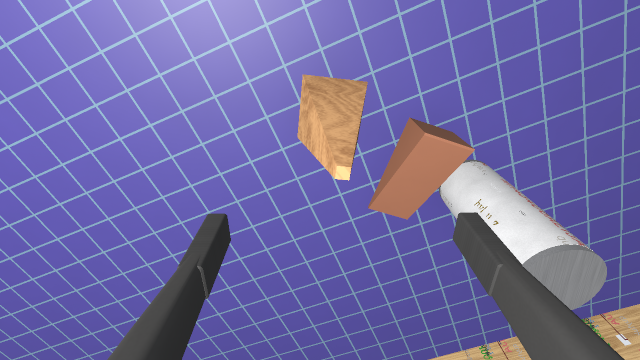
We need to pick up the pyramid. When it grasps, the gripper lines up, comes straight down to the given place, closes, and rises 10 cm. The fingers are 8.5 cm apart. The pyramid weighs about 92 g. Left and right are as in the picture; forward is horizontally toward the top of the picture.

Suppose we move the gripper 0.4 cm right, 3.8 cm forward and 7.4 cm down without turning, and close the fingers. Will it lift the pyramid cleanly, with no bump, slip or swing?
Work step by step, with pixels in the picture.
Open fingertips: (261, 87) and (419, 87)
Their height above the table: 10.2 cm
Way in: clear.
Between the pads: nothing. They close 2.3 cm to the side of it.
Answer: No.

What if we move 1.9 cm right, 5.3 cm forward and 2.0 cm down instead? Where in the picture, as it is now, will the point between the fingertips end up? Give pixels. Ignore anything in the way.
(395, 71)

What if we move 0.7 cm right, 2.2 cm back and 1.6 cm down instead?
(353, 245)
